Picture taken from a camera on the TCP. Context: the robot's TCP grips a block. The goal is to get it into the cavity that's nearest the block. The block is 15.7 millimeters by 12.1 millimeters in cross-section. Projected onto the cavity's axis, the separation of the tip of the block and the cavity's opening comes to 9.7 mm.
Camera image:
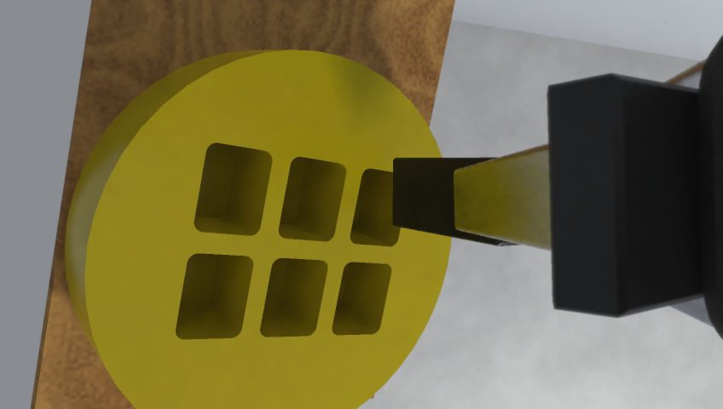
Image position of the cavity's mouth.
(380, 208)
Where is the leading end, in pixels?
(413, 191)
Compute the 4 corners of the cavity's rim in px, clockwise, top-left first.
(363, 167), (411, 175), (396, 247), (348, 243)
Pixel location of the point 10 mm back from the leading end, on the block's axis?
(437, 193)
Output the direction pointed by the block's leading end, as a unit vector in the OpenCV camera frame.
[-0.45, -0.06, 0.89]
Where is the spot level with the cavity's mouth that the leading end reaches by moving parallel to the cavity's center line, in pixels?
(388, 184)
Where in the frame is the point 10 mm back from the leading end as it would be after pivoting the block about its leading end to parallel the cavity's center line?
(442, 199)
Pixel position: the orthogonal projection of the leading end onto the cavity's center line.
(405, 216)
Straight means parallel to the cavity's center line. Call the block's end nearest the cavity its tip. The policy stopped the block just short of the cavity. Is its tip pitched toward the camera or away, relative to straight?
Its tip is pitched away from the camera.
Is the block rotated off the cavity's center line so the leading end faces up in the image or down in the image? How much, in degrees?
5° down
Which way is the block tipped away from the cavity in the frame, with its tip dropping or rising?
dropping
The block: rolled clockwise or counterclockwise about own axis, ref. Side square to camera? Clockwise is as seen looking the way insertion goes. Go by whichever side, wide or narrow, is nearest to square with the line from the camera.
counterclockwise
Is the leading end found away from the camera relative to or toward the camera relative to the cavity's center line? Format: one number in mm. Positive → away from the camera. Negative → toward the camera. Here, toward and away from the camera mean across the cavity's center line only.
0
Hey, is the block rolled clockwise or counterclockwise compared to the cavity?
counterclockwise
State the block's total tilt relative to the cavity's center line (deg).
11
